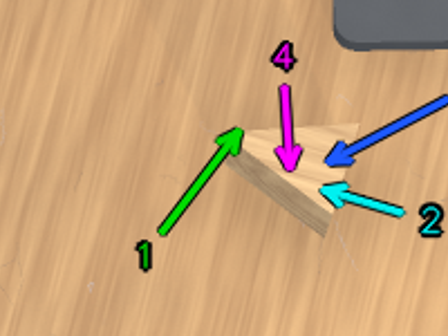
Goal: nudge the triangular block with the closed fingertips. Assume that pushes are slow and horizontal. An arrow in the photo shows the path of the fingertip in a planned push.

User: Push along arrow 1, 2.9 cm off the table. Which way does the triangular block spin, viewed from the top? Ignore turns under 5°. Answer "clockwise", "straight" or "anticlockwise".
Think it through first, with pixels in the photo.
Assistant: The push goes from (162, 231) to (237, 132).
In the photo, it goes mostly up.
The center of mass is at (301, 172). Projected to the push's height, it's at (303, 166).
The push's line passes left of the center of mass.
Pushing up, left of the center of mass, turns it clockwise.
Answer: clockwise
